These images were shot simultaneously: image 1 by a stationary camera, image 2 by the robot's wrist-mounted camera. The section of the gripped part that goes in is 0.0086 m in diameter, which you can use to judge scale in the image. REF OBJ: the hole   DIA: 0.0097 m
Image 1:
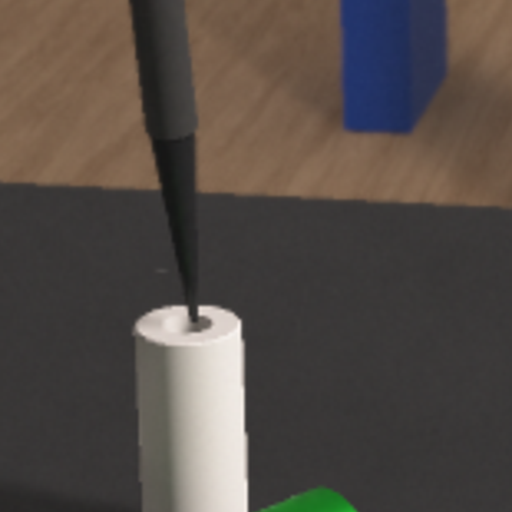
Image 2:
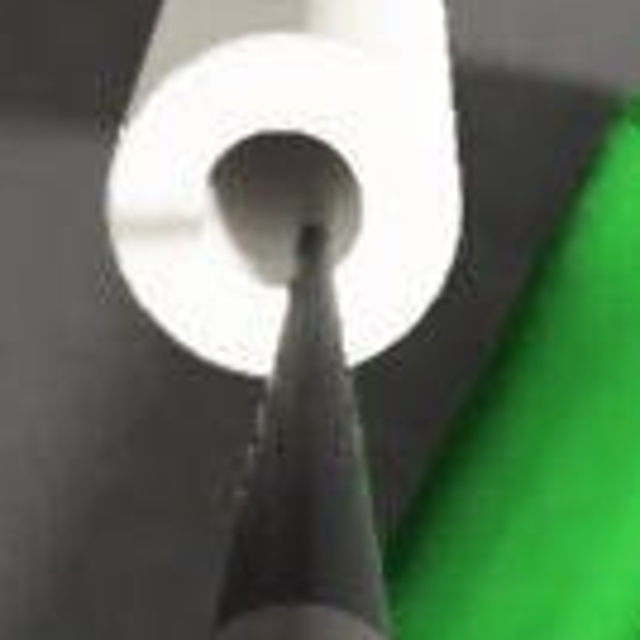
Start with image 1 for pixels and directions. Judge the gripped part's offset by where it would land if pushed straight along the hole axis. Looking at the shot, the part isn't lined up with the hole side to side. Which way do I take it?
Left
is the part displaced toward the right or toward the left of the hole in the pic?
toward the right
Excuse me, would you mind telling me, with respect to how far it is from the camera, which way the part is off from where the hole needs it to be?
Too near the camera
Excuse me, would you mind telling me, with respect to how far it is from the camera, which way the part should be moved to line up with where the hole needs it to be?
Farther from the camera
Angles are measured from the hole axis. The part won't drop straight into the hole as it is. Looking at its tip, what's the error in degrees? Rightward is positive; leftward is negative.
+4°
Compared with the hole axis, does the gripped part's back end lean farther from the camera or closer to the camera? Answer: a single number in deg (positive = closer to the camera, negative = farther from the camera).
10
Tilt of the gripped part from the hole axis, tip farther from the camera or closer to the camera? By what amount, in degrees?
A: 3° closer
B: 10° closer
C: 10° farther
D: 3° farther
C
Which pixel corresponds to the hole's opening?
(187, 323)
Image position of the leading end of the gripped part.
(194, 320)
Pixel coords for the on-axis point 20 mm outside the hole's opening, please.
(183, 223)
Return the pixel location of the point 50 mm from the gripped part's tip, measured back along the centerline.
(166, 83)
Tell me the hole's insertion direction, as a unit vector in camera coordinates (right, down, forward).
[0.04, 0.97, 0.25]
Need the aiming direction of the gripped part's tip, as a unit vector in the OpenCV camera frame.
[0.11, 0.91, 0.41]
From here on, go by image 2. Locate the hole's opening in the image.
(281, 208)
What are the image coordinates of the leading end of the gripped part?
(315, 236)
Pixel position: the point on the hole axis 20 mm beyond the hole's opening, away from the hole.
(267, 330)
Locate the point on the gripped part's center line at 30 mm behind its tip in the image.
(304, 548)
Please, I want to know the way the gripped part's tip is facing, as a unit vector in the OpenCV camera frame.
[0.04, -0.33, 0.94]
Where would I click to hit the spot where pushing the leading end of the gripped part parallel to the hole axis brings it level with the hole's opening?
(315, 228)
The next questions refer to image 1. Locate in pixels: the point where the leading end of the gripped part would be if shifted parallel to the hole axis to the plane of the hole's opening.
(194, 327)
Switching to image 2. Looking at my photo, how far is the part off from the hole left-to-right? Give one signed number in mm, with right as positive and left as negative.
+2 mm
